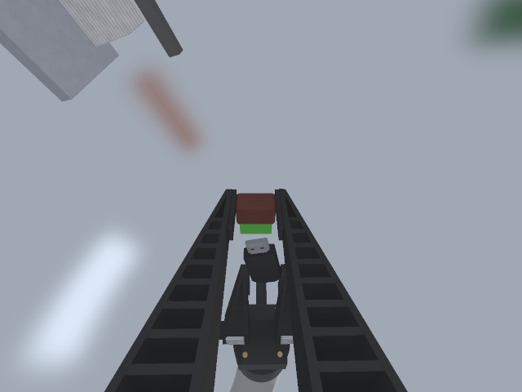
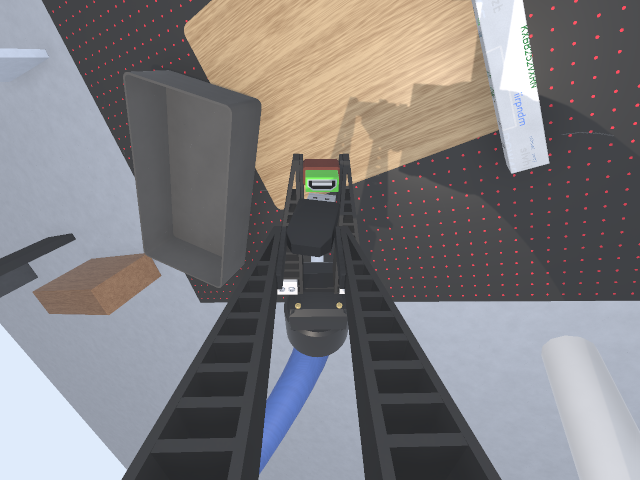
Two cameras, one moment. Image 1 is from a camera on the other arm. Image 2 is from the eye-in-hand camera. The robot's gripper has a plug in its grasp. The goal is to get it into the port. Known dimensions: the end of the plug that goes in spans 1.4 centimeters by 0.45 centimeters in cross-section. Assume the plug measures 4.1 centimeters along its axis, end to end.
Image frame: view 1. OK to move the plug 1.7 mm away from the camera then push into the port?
No. Swing the plug's tail end 12 deg left and 7 deg away from the camera, pivoting on its tip. Then make that move, and guide it straight in.
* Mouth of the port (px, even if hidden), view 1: (255, 227)
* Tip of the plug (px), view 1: (256, 241)
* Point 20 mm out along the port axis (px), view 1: (255, 246)
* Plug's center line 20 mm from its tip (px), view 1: (262, 261)
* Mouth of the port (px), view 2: (322, 184)
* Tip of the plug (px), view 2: (322, 197)
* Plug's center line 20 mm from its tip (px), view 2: (315, 221)
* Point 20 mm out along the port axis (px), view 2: (323, 202)
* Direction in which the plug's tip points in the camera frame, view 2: [0.18, -0.66, 0.73]
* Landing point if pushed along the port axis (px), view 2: (321, 187)
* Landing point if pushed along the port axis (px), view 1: (256, 230)
